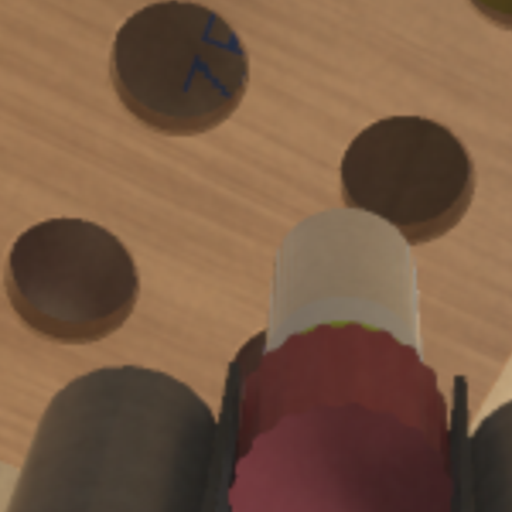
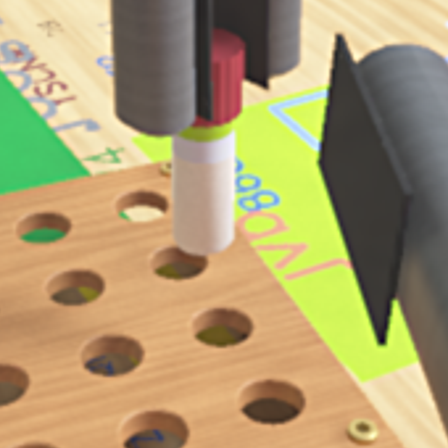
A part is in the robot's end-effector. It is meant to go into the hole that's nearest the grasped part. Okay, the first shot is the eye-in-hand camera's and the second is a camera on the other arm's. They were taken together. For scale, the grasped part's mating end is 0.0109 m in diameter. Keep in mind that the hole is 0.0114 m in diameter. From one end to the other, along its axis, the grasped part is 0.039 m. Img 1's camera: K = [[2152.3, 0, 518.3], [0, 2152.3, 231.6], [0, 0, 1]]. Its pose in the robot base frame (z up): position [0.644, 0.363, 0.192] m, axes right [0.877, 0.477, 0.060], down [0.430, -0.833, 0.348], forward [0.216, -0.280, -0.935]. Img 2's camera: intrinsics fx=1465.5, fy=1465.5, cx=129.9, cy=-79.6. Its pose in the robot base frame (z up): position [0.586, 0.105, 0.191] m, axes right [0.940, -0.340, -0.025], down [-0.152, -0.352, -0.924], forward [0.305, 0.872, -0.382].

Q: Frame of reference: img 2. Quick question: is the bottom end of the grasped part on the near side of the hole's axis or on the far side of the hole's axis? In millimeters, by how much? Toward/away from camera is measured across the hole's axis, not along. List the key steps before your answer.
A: Img 2: leading end at (202, 239), hole at (221, 326)
Img 1: leading end at (344, 270), hole at (405, 179)
Let g be the gap along the axis, d the offset away from img 2's camera, and s the offset to the right in img 2
s ≈ -3.3 mm
In img 2 it looks 14.8 mm out along the axis: 0.79 g + 0.62 d = 14.8
In img 1 it looks 6.8 mm out along the axis: 0.33 g - 0.58 d + 0.74 s = 6.8
Solving: g = 21.6 mm, d = -3.6 mm
=> 3.6 mm to the near side
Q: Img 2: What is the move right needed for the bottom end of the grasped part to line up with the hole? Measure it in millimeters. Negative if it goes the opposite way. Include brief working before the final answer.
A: Leading end at (202, 239), hole at (221, 326)
Gap along the axis ≈ 21.7 mm
Pushed straight in, it lands at (203, 338)
Its miss has a component of 17.7 px left
Scale that way ≈ 5.44 px/mm
Offset = 17.7 / 5.44 = 3.3 mm
=> 3.3
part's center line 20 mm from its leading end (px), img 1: (343, 378)
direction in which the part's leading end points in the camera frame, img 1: [-0.07, -0.35, 0.93]
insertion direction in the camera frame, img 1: [-0.06, -0.35, 0.94]
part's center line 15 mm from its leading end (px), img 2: (202, 166)
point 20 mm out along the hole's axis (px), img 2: (221, 235)
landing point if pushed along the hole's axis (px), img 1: (348, 178)
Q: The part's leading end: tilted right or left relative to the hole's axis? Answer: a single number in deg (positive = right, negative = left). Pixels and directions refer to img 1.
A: -1
